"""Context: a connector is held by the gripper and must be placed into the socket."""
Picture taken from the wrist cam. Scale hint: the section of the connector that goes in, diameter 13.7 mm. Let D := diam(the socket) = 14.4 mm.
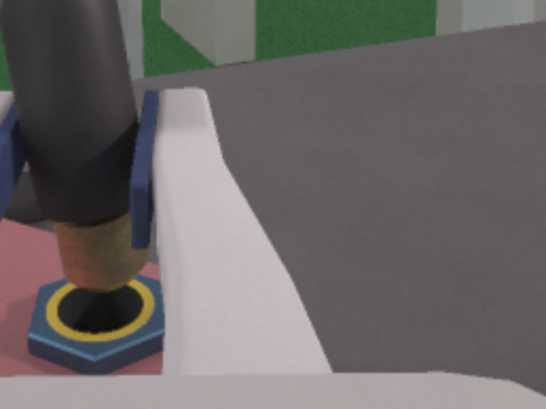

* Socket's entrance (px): (100, 306)
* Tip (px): (108, 273)
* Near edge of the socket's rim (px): (101, 334)
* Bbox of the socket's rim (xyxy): [56, 280, 143, 334]
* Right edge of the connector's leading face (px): (138, 267)
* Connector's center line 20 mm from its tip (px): (86, 156)
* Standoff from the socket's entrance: 9.1 mm
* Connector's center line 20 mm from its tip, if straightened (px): (104, 155)
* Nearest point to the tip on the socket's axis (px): (98, 256)
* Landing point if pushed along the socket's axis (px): (110, 324)
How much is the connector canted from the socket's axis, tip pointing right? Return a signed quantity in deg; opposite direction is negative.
8
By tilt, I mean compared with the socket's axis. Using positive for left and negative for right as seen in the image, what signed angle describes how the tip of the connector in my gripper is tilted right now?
-8°
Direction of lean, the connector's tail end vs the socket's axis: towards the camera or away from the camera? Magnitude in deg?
2° away
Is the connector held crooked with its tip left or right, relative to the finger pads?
Right
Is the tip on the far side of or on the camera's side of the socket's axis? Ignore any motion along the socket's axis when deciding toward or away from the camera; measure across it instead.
Camera's side
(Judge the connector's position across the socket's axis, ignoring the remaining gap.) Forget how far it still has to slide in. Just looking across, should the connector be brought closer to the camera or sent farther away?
farther away
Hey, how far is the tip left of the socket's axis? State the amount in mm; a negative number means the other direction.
-1.5
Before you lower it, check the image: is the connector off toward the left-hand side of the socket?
No
